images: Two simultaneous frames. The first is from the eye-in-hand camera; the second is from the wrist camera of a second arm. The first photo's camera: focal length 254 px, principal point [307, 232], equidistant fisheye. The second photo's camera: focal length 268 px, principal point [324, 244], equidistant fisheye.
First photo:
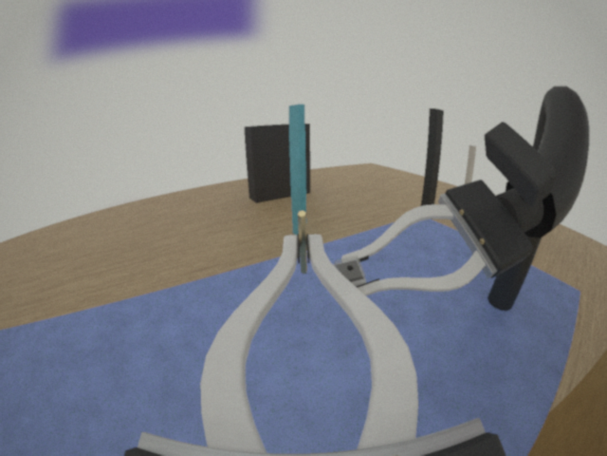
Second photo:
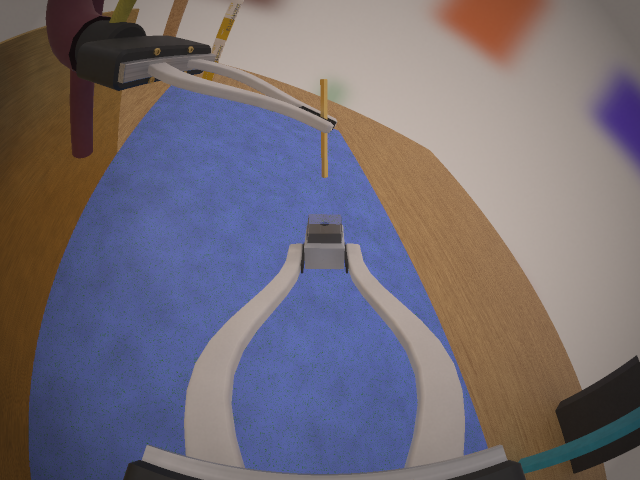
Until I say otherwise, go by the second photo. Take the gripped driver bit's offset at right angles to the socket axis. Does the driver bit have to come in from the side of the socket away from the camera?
Yes

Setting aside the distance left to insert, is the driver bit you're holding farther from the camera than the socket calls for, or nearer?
Farther

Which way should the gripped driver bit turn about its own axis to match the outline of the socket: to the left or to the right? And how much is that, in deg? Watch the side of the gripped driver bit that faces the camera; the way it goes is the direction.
Hard to tell from this view: probably between 35° left and 6° right. I'd look again from closer, or from another side.
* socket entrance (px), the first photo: [350, 267]
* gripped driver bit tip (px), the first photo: [303, 271]
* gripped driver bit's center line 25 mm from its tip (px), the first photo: [303, 251]
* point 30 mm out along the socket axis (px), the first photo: [356, 244]
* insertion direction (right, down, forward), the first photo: [0.01, 0.60, 0.80]
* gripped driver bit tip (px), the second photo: [324, 176]
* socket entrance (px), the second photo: [324, 223]
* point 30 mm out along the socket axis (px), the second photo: [324, 169]
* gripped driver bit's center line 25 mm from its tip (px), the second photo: [324, 137]
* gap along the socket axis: 11.5 mm
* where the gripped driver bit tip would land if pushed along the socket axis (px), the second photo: [324, 193]
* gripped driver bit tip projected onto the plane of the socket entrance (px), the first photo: [304, 279]

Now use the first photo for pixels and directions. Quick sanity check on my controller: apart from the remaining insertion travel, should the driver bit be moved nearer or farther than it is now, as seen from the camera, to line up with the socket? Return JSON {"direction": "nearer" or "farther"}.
{"direction": "farther"}

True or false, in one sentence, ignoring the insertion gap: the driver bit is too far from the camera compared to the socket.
False, it is not too far from the camera.
